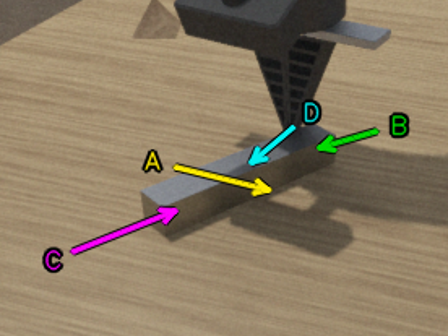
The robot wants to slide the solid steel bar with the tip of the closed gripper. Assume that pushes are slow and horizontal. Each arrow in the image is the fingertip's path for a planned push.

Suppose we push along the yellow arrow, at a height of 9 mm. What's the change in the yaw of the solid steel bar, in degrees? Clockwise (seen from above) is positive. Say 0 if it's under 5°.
-30
